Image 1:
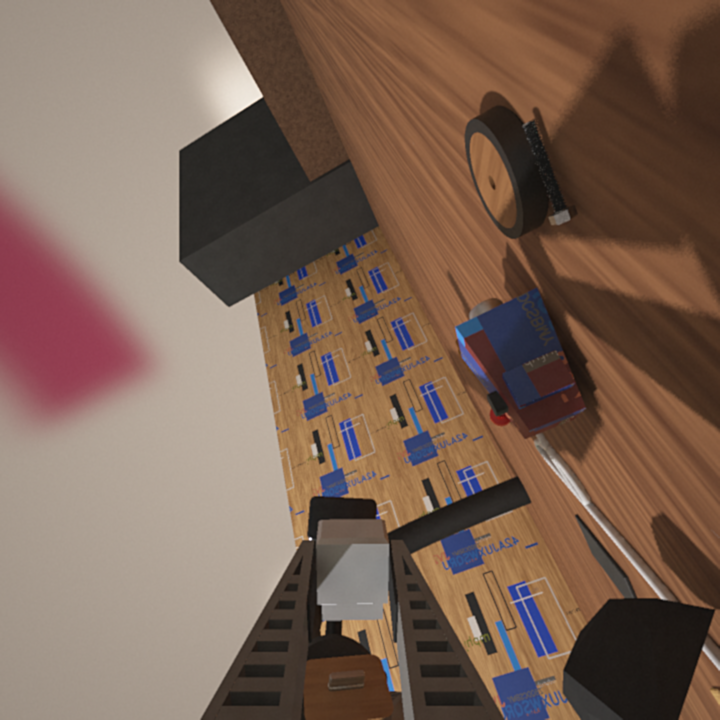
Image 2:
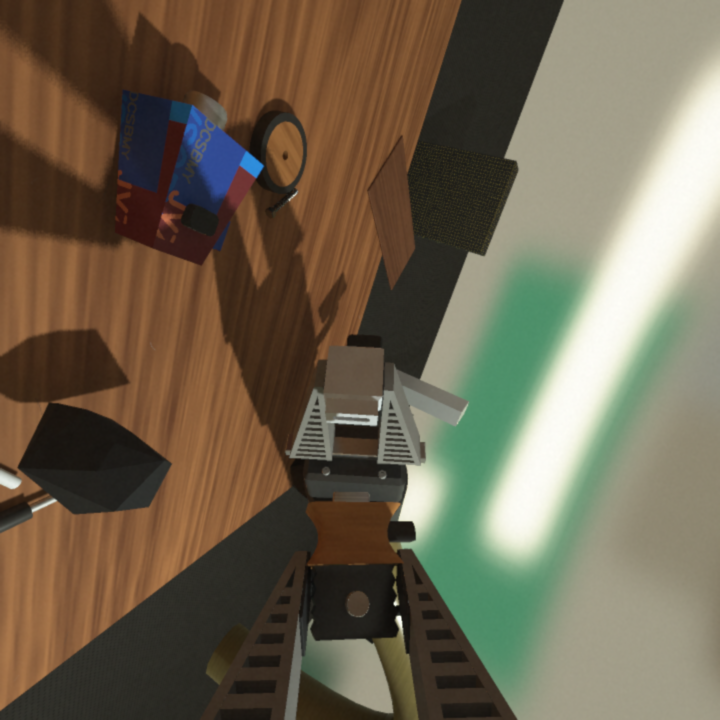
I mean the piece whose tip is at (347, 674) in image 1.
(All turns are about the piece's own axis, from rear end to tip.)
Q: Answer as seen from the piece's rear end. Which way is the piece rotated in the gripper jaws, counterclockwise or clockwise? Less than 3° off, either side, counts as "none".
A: clockwise
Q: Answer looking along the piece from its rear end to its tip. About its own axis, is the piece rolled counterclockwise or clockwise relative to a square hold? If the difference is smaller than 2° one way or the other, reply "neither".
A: clockwise
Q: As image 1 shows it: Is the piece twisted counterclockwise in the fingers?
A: yes
